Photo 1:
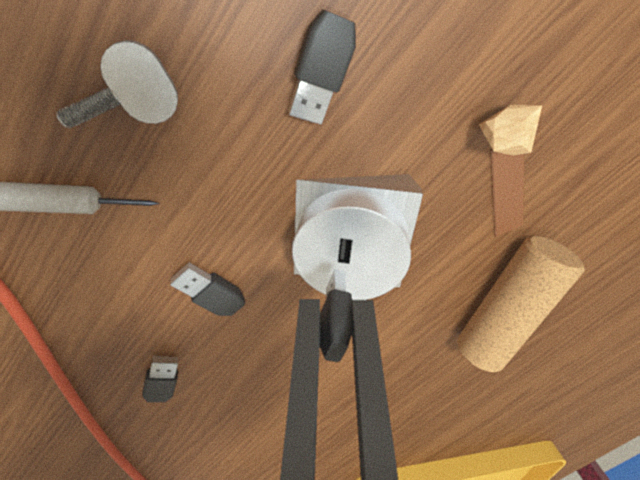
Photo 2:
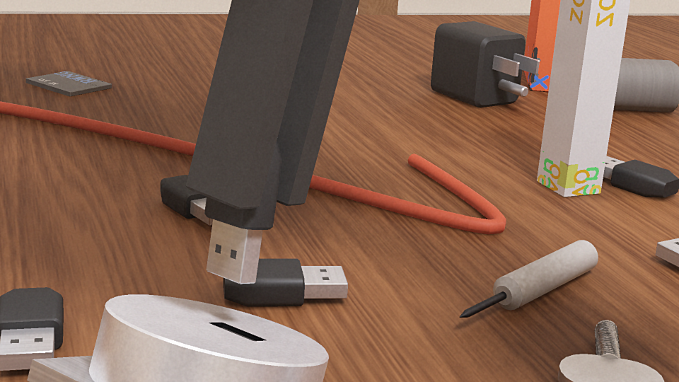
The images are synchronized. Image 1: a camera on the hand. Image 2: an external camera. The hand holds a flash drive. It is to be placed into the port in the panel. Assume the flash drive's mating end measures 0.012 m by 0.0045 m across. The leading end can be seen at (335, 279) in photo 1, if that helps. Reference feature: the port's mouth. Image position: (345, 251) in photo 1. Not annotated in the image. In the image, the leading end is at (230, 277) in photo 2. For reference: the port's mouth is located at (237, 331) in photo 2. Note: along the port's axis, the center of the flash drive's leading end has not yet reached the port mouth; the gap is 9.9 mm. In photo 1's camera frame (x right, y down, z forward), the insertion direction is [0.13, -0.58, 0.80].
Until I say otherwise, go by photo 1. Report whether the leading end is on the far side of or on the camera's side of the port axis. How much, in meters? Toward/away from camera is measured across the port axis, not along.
far side, 0.0070 m
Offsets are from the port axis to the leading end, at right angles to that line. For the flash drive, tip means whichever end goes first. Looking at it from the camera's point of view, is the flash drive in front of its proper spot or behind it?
behind
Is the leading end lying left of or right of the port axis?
left
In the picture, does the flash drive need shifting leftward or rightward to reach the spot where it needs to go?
It needs shifting rightward.
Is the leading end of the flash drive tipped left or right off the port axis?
left
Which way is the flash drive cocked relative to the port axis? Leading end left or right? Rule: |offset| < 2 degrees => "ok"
left
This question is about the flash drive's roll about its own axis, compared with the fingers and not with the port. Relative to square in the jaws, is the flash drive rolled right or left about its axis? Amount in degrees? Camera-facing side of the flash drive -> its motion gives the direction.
right, 17 degrees
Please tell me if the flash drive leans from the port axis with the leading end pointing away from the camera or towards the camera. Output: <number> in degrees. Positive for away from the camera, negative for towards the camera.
-3
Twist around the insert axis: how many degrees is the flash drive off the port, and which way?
13°, clockwise
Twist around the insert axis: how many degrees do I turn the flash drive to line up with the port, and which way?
13°, counterclockwise
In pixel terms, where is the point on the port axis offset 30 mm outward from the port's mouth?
(338, 305)
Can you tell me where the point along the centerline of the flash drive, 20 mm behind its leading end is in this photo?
(335, 320)
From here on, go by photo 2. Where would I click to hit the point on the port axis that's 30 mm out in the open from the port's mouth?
(272, 194)
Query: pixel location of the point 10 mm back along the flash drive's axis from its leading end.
(236, 231)
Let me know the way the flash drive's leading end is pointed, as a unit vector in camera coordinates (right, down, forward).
[-0.15, 0.98, 0.11]
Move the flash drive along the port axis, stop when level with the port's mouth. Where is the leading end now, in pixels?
(219, 321)
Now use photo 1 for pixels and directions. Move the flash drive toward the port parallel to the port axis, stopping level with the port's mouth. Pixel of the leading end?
(337, 264)
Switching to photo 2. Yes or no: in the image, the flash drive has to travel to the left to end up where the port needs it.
No
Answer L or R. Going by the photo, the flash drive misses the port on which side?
L
